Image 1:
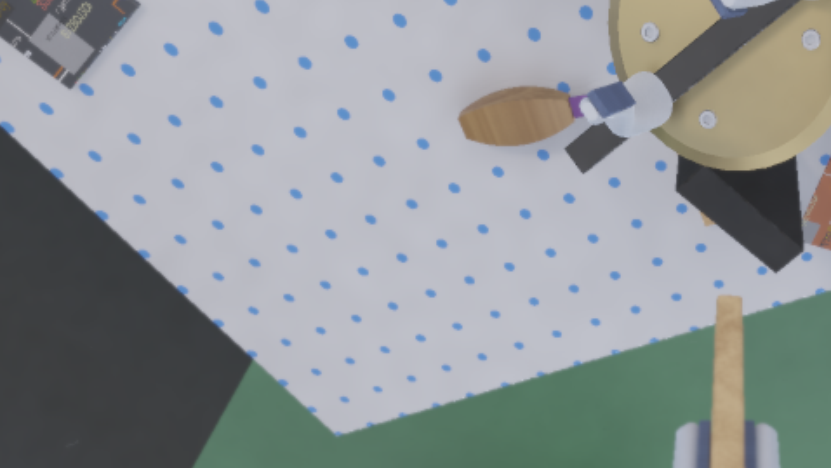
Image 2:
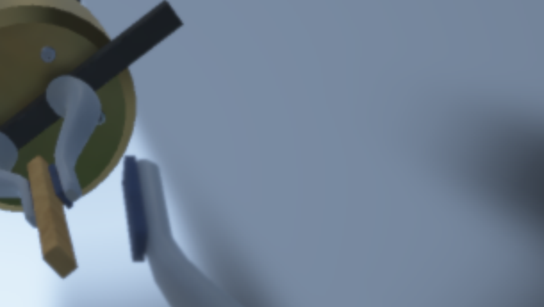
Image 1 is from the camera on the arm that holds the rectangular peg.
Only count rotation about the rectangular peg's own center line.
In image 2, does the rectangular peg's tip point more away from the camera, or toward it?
Toward
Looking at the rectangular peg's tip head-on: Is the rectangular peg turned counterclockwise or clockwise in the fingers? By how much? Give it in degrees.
3° counterclockwise
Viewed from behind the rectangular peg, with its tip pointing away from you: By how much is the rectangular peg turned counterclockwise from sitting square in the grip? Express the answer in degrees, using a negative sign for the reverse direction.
-3
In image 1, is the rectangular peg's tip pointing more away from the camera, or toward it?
Away
